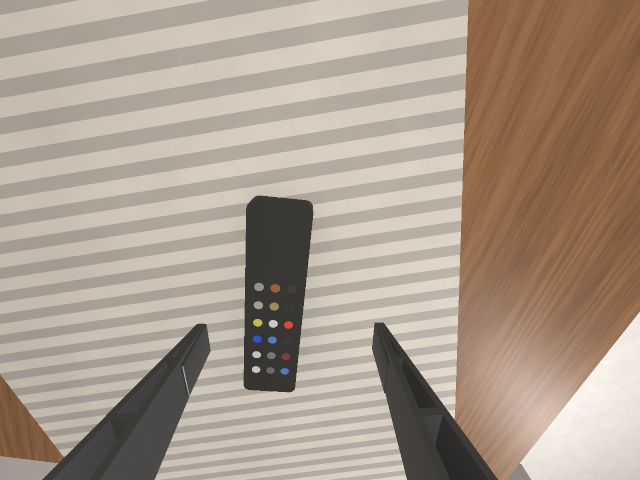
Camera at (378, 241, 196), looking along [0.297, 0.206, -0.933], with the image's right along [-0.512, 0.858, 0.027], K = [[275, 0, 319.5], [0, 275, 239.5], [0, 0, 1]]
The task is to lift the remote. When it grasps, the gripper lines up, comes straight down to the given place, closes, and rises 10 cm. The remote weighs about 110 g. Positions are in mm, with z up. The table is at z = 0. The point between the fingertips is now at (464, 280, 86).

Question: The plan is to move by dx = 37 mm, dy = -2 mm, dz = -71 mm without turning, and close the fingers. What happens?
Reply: It's held firmly, and lifts cleanly.

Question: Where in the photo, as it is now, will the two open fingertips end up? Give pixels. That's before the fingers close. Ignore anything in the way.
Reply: (219, 306) and (324, 305)

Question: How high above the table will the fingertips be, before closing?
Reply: 15 mm
